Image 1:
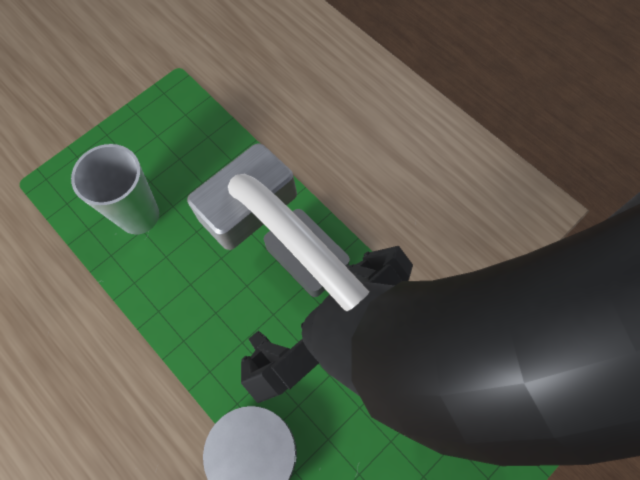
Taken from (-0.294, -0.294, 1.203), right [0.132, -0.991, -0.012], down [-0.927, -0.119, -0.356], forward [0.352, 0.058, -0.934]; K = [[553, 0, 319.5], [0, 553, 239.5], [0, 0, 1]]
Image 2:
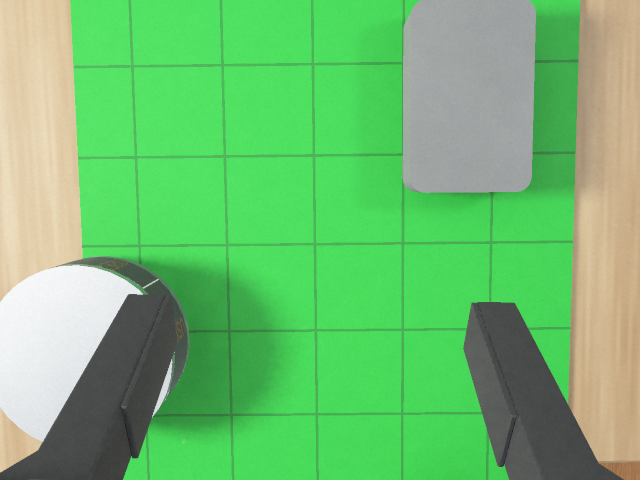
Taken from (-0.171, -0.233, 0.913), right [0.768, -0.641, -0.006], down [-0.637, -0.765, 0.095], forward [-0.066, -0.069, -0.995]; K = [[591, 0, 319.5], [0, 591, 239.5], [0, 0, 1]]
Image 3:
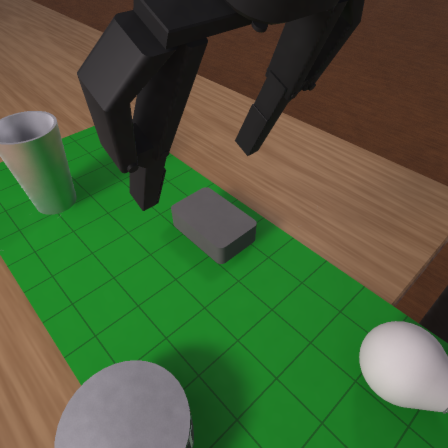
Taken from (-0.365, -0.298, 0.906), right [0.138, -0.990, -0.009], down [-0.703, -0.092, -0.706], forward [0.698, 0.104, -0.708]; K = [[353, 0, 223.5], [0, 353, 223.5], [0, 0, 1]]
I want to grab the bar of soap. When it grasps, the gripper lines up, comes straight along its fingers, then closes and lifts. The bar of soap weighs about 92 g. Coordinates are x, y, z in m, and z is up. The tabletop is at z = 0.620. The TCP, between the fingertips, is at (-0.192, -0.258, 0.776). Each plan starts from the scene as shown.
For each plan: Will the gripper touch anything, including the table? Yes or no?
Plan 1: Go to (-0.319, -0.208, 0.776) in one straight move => No
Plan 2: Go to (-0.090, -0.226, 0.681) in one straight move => No
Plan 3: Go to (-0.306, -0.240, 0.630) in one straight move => Yes
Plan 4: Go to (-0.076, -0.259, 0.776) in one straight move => No
